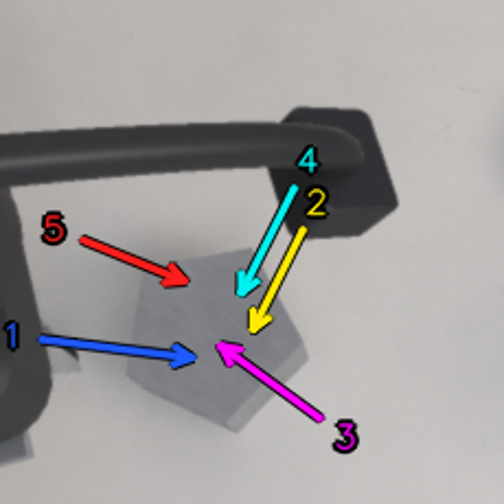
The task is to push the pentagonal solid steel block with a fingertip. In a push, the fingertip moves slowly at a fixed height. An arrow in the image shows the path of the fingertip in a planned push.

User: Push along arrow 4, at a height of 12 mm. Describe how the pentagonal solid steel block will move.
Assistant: It slides along with almost no turn.
